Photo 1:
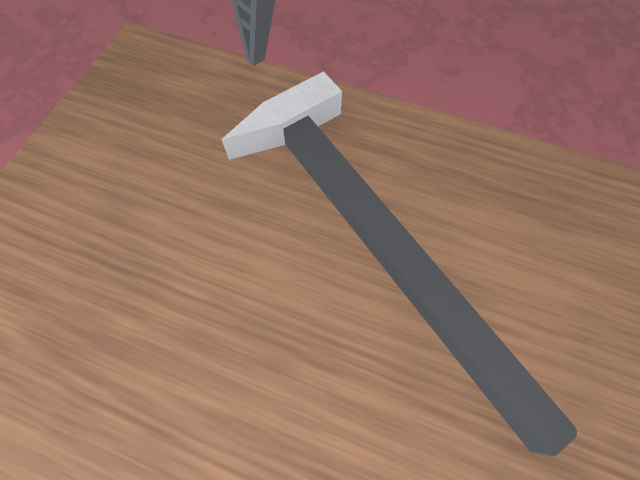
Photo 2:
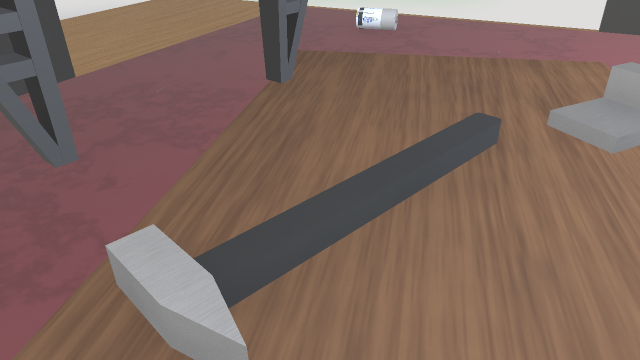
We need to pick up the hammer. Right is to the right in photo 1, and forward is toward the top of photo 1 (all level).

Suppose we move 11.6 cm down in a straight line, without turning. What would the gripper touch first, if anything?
The table
